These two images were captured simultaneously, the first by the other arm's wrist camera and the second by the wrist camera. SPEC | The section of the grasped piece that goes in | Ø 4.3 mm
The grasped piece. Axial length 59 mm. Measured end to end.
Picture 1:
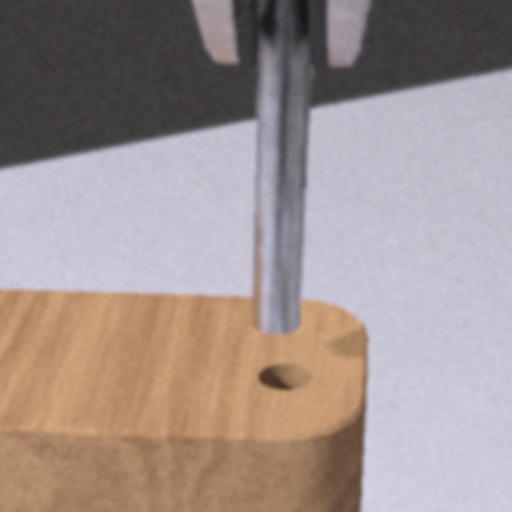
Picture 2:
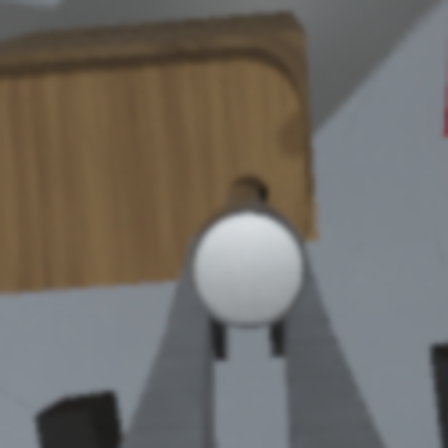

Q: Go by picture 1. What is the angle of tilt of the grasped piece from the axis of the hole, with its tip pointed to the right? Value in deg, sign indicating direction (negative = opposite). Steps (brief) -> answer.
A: Tip at [275, 323]
20 mm back along its center line: [284, 94]
If it were straight, that would be at [277, 98]
The difference has a component of 7.0 px to the right
At about 12.42 px/mm, that's 7.0 / 12.42 = 0.6 mm
Its back end leans asin(0.6 / 20) = 2° that way, so its tip points to the left
So: -2
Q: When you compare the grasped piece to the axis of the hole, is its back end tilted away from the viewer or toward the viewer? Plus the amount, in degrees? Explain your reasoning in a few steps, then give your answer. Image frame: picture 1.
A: Tip at [275, 323]
20 mm back along its center line: [284, 94]
If it were straight, that would be at [277, 98]
The difference has a component of 3.9 px away from the viewer
At about 4.33 px/mm, that's 3.9 / 4.33 = 0.9 mm
Its back end leans asin(0.9 / 20) = 3° that way, so its tip points toward the viewer
So: 3° away
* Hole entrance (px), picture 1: [284, 376]
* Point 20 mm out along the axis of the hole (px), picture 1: [286, 163]
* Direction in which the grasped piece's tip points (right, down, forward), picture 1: [-0.03, 0.81, 0.58]
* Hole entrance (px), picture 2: [249, 194]
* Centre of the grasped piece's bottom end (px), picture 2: [242, 202]
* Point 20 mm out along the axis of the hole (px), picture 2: [247, 219]
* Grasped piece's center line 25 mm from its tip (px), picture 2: [244, 224]
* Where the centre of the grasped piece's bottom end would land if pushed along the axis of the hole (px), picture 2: [243, 195]
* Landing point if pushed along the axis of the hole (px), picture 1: [275, 377]
